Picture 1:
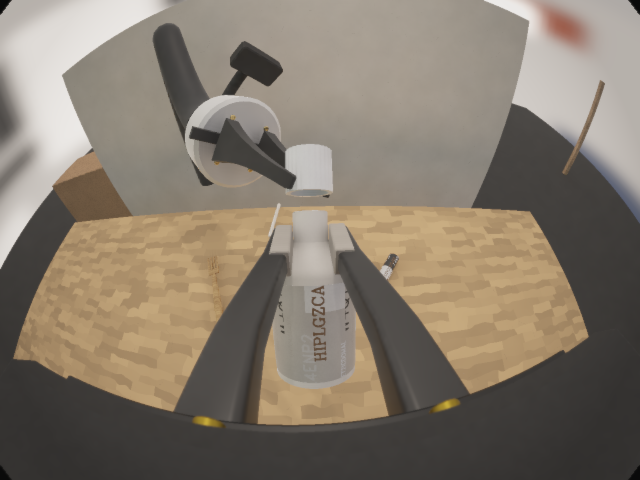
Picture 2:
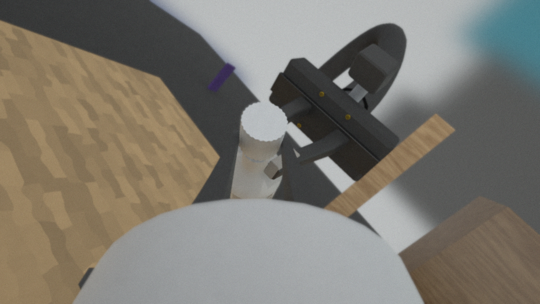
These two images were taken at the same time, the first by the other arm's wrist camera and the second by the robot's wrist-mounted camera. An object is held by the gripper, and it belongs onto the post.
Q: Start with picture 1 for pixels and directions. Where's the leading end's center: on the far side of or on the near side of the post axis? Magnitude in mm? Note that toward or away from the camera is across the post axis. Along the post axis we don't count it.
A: 0.0 mm
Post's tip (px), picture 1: (309, 211)
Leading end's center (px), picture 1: (309, 193)
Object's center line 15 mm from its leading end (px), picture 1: (308, 167)
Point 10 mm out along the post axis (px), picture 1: (309, 193)
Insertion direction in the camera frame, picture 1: [0.03, 1.00, 0.02]
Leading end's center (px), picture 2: (259, 142)
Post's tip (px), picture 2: (257, 149)
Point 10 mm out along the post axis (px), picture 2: (259, 142)
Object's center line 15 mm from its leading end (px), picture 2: (262, 129)
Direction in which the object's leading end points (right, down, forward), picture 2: [-0.16, 0.46, 0.87]
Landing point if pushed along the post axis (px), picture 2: (257, 149)
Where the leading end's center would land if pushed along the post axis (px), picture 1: (309, 211)
